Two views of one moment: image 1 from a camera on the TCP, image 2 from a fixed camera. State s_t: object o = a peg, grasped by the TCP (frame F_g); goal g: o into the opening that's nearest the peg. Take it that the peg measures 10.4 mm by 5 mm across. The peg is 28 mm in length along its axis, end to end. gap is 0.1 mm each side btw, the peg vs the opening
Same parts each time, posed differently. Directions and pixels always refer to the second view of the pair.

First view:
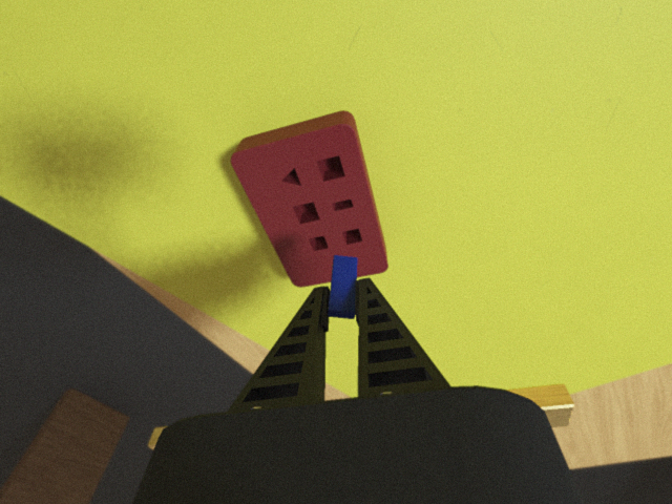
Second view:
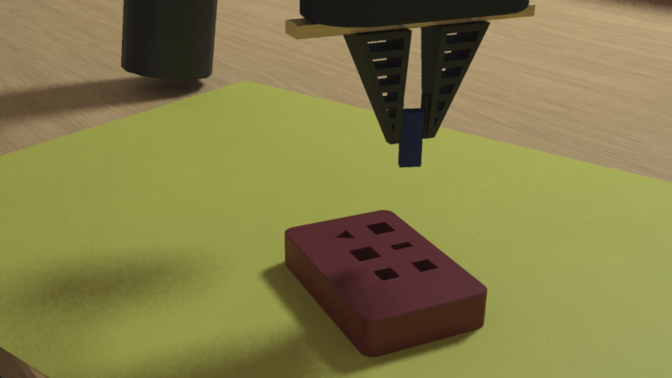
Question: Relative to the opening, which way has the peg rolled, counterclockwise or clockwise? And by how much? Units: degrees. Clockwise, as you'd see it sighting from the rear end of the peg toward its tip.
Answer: Clockwise, 21 deg
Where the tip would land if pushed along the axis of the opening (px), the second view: [405, 246]
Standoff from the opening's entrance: 43.2 mm

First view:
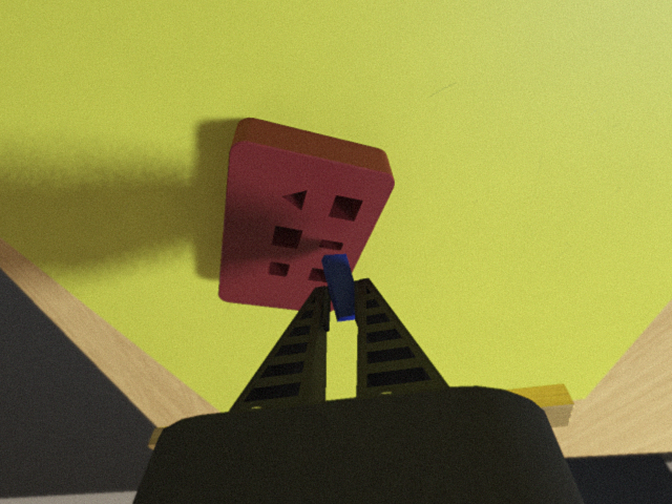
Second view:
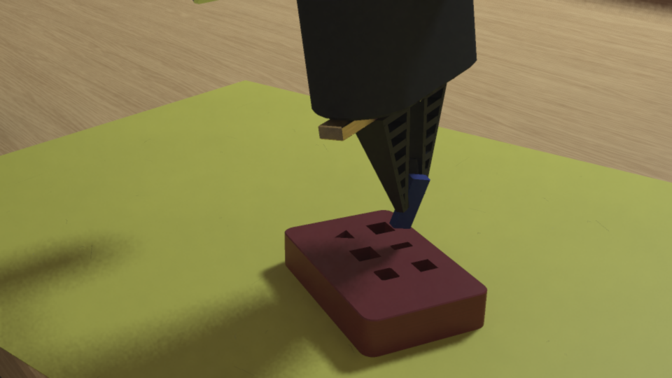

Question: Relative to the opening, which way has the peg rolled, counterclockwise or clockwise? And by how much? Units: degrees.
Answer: Counterclockwise, 1 deg
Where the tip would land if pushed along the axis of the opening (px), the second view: [398, 243]
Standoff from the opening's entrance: 9.9 mm
